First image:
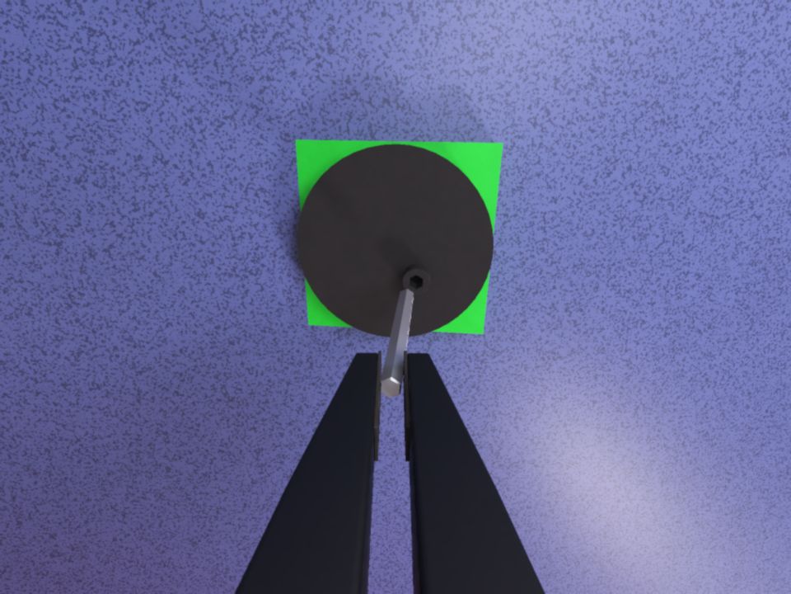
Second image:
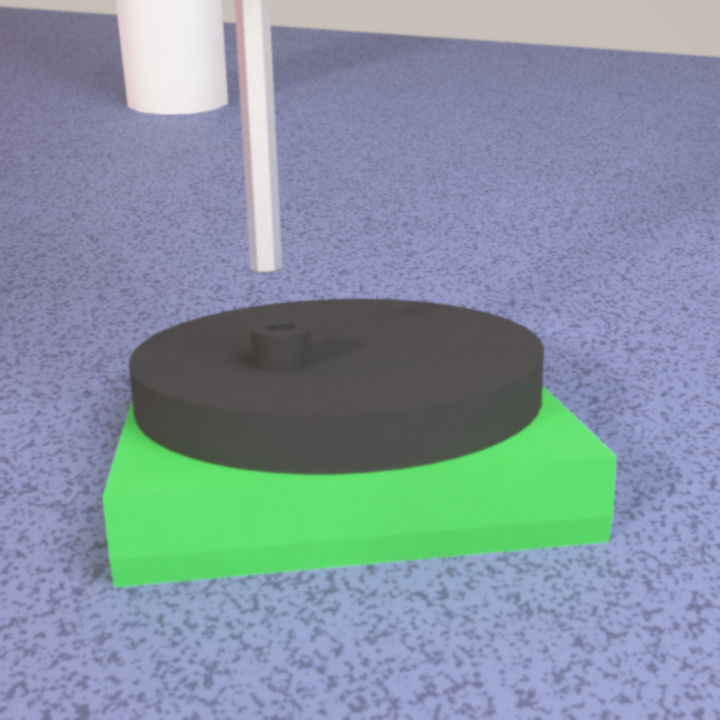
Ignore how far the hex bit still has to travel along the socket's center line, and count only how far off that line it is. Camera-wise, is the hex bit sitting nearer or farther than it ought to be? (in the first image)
farther
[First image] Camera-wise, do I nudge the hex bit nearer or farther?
nearer
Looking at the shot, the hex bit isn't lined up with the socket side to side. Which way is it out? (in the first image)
Left
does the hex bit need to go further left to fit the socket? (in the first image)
no
